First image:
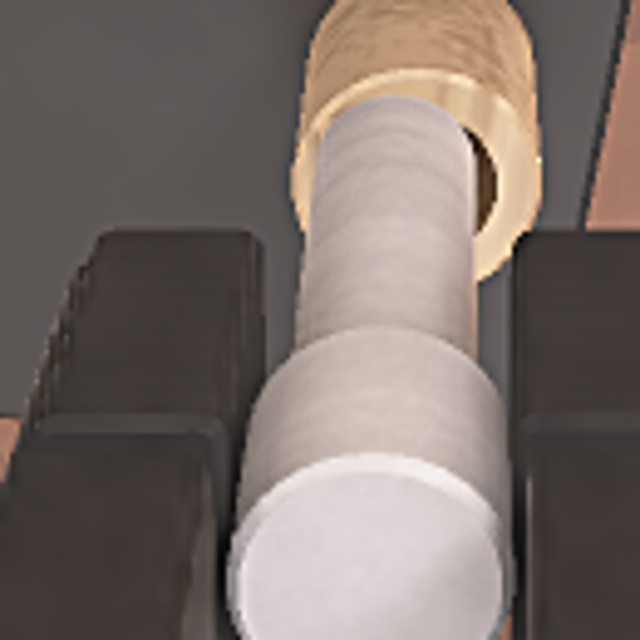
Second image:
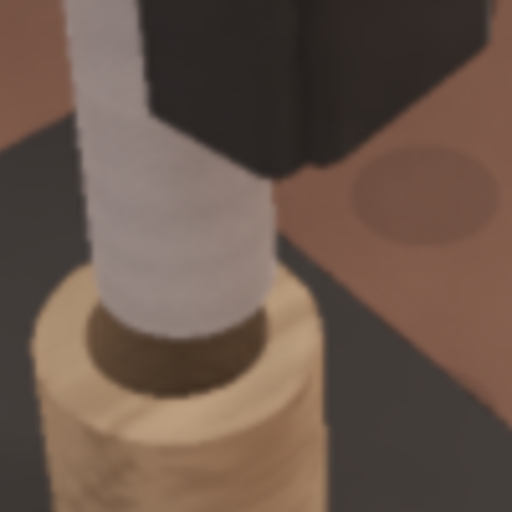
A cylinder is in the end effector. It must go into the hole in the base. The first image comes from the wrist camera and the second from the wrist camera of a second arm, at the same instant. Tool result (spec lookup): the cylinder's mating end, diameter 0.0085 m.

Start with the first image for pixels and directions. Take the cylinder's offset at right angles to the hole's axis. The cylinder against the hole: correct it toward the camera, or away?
away

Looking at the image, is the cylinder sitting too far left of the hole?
Yes
